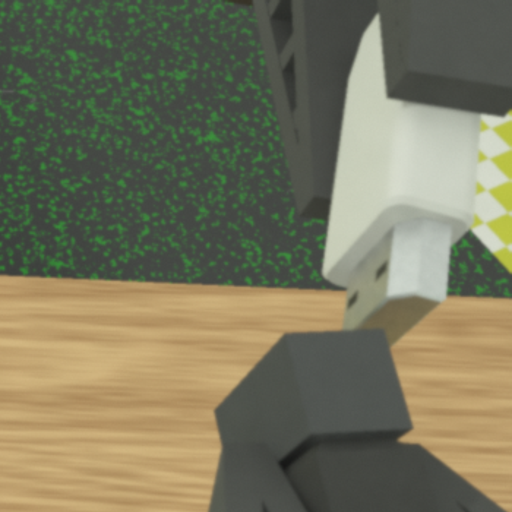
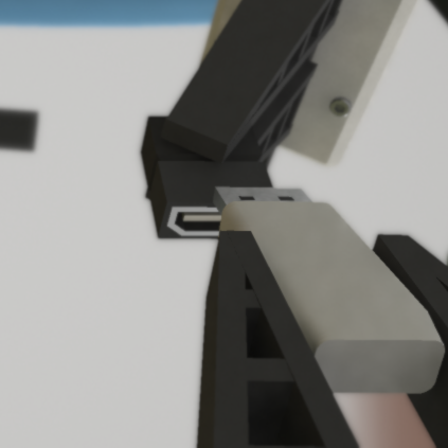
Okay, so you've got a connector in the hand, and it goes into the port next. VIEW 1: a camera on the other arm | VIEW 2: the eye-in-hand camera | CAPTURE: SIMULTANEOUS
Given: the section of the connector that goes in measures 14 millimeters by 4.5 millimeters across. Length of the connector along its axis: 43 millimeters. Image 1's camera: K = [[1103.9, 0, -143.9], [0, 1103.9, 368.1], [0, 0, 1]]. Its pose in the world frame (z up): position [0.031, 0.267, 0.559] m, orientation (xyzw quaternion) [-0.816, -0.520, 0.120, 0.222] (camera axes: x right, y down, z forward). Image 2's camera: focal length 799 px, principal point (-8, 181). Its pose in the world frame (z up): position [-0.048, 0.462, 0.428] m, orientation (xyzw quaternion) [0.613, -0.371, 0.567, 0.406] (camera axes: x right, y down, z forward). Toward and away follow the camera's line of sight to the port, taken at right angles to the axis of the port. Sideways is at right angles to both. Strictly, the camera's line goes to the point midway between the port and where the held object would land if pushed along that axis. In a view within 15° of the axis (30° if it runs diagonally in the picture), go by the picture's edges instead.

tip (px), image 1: (385, 328)
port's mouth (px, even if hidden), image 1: (292, 372)
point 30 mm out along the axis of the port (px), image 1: (229, 127)
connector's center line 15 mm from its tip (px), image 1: (398, 206)
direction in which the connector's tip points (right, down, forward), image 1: [-0.29, 0.87, -0.41]
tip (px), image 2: (255, 199)
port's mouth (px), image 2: (217, 221)
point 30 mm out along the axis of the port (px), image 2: (259, 375)
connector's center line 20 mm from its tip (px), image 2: (300, 262)
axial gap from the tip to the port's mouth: 2.6 mm
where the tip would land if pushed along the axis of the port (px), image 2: (251, 187)
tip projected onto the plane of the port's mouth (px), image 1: (392, 352)
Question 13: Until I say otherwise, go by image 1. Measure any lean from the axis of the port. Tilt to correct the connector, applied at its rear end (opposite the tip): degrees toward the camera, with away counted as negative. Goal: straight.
11.1°
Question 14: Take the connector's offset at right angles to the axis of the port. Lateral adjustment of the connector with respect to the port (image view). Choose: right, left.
Left
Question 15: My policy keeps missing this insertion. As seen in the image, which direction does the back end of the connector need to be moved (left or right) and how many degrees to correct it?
Left, 17.9 degrees
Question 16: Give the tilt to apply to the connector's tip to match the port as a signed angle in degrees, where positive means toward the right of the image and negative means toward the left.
+17.9°
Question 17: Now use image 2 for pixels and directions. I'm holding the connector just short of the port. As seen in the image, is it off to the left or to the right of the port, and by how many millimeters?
To the right, 7.0 mm
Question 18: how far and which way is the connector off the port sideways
7.0 mm right
